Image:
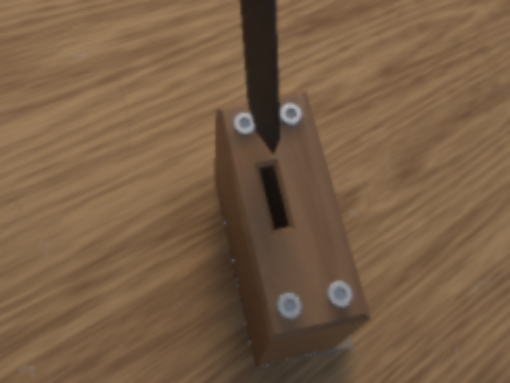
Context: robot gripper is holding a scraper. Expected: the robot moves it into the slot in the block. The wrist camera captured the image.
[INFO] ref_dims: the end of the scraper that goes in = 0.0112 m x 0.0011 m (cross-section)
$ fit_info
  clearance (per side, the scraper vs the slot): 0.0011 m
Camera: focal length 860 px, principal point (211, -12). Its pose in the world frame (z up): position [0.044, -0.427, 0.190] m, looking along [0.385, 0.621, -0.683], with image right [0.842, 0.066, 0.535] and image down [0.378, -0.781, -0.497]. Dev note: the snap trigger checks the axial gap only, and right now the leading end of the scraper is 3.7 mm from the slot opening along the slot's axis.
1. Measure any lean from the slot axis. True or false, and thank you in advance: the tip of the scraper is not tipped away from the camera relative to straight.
True

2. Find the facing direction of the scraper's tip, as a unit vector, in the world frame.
[0.60, -0.08, -0.79]

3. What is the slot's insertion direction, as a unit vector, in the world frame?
[0.51, 0.18, -0.84]

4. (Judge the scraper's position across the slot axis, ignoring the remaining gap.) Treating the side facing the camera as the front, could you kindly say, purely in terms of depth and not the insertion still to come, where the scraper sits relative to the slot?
Behind it

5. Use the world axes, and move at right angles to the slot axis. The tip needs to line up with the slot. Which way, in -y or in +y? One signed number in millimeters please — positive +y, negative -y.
-10.2

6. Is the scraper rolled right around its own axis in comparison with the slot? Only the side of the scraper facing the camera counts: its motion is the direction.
Yes

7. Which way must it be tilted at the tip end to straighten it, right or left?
left

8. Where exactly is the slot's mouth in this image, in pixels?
(274, 195)

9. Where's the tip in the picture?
(264, 141)

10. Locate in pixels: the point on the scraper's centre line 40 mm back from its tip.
(258, 16)

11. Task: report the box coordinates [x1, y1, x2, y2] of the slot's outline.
[259, 163, 290, 229]

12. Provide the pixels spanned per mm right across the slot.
4.8

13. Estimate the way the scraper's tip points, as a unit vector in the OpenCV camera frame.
[0.08, 0.69, 0.72]

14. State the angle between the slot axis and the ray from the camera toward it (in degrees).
15 degrees

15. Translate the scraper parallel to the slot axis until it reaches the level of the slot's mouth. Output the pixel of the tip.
(263, 147)

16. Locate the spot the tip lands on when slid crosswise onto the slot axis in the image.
(275, 191)
